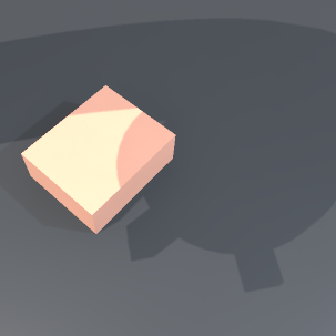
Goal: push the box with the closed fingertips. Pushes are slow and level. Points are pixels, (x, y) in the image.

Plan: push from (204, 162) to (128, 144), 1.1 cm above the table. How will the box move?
It slides, and turns counterclockwise by about 25° (seen from above).
